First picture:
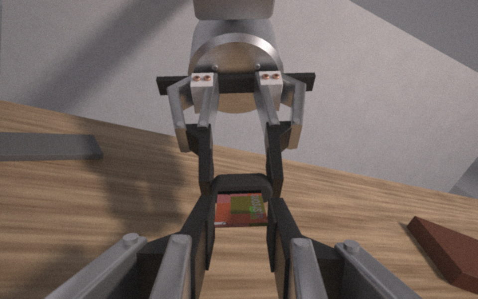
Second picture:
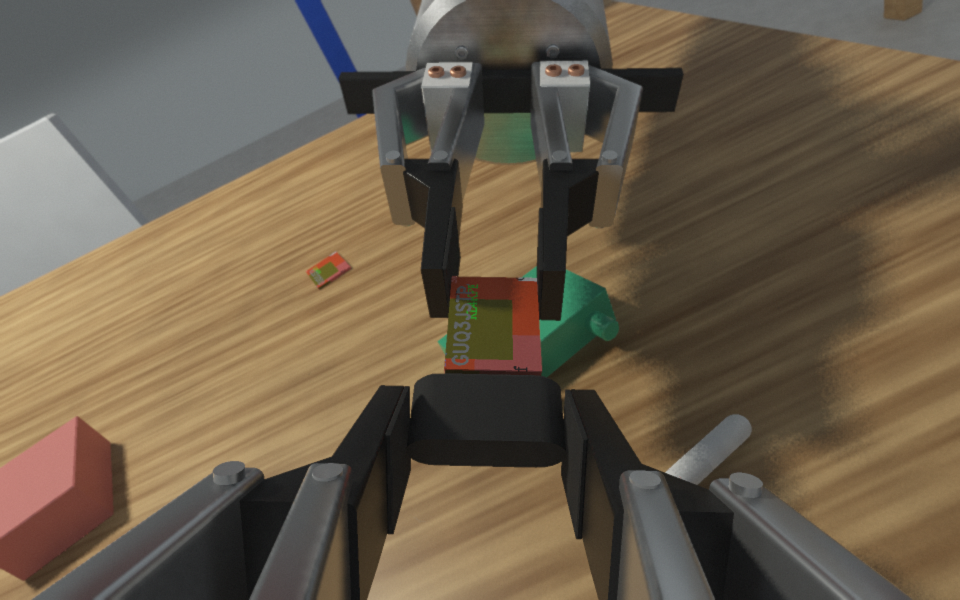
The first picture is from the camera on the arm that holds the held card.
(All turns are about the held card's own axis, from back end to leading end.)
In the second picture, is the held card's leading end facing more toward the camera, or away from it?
Toward
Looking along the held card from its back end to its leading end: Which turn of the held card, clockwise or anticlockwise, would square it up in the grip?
Clockwise
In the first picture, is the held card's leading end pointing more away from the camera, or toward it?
Away
